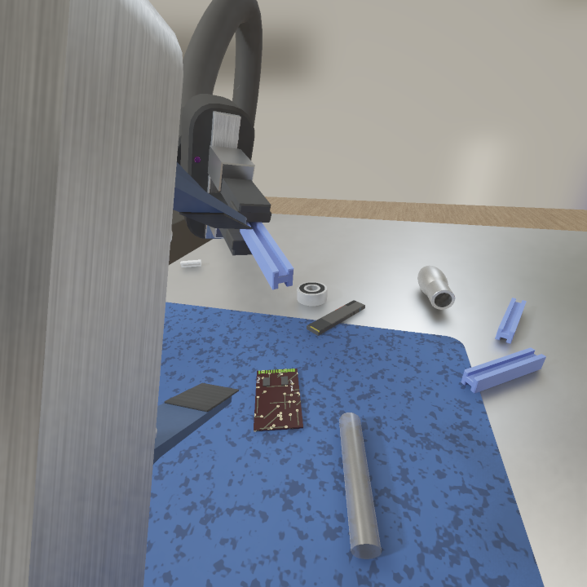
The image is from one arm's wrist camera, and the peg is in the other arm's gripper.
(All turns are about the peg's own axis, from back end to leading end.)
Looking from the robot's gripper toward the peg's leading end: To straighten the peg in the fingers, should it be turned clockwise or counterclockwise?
counterclockwise
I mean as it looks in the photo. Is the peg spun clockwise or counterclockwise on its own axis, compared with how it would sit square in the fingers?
counterclockwise
